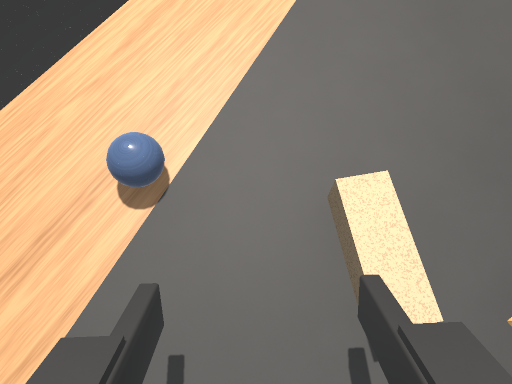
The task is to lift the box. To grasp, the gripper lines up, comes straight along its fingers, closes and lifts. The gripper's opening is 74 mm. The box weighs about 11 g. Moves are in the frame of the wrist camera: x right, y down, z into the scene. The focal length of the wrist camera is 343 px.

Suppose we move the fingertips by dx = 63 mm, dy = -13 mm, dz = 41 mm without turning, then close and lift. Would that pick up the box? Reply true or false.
true

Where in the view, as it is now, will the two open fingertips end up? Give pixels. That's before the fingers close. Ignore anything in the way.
(311, 251) and (460, 245)

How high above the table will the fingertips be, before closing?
10 mm

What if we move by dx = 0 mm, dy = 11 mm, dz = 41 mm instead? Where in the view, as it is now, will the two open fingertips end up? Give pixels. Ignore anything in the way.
(184, 300) and (333, 294)

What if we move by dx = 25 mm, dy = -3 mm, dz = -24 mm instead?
(220, 322) and (462, 312)

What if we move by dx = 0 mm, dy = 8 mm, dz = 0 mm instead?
(161, 325) and (358, 318)
